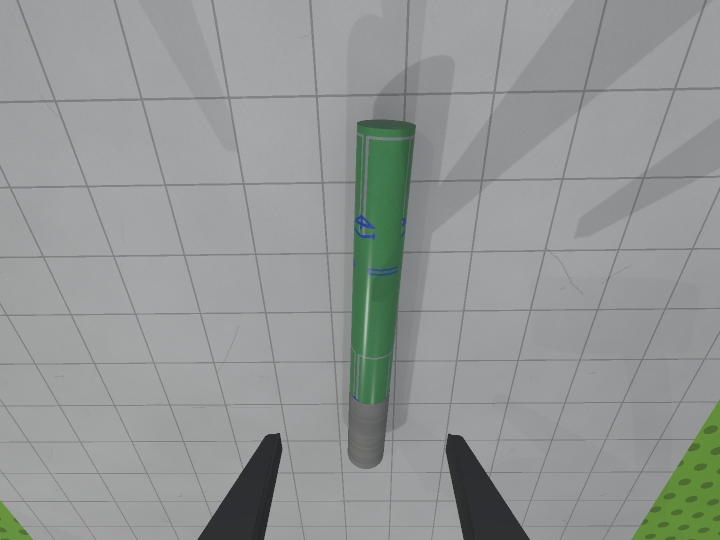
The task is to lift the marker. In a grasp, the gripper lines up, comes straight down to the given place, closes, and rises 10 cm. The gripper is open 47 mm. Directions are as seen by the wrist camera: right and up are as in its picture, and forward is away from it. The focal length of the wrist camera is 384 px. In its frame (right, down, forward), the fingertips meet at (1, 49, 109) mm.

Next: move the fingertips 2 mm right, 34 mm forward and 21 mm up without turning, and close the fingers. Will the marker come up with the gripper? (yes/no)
yes
